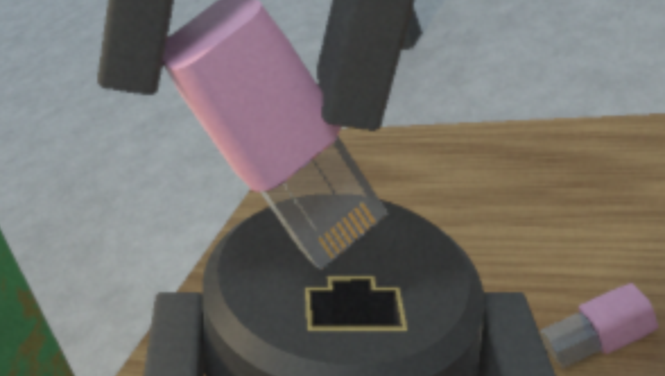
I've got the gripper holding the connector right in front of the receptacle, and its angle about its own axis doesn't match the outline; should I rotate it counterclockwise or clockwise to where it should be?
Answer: Rotate it 24° clockwise.
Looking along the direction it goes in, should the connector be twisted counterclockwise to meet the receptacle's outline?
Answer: No.
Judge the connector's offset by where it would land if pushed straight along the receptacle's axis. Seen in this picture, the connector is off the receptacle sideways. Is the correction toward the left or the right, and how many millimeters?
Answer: Toward the right, 1.8 mm
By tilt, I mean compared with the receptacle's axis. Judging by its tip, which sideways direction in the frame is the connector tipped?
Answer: Right
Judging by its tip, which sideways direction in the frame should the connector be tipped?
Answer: Left
